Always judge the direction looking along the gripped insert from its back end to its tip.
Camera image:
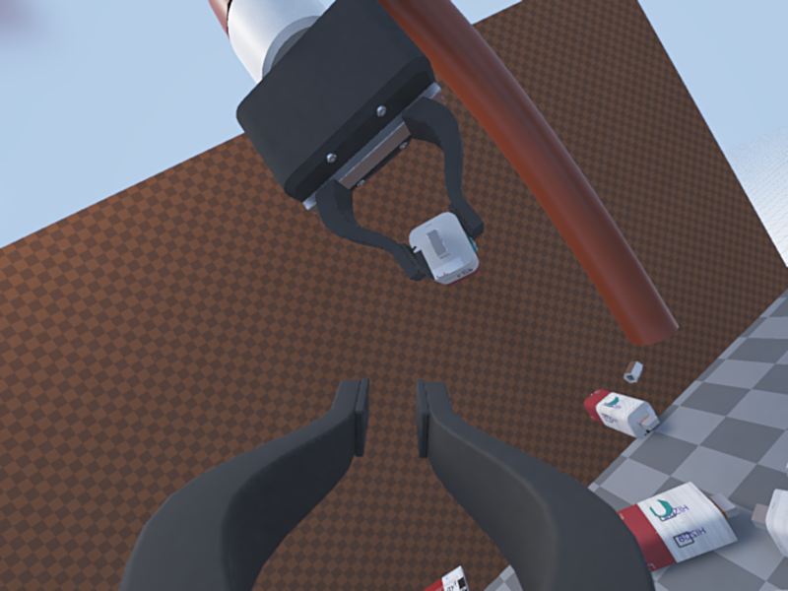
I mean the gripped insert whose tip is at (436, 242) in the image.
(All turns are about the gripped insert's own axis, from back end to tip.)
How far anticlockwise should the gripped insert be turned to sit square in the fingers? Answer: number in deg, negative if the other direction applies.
-11
